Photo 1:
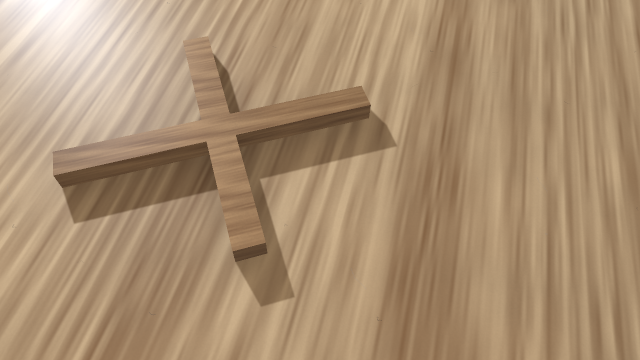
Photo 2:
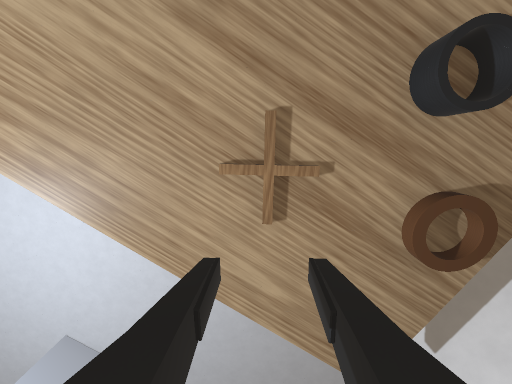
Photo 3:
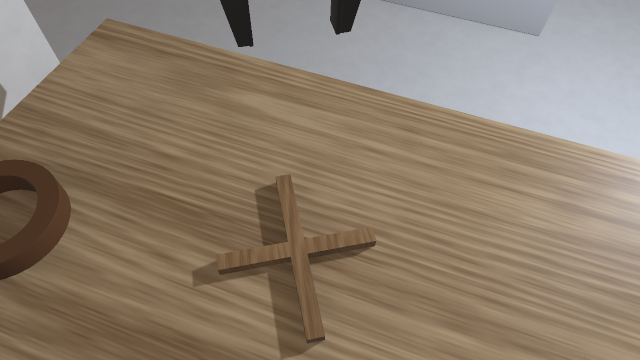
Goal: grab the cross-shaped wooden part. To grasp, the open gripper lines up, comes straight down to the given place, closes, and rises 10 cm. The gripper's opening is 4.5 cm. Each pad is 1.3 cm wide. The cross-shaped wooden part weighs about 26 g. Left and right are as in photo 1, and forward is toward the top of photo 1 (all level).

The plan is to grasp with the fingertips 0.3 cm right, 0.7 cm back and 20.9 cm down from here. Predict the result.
It's held firmly, and lifts cleanly.
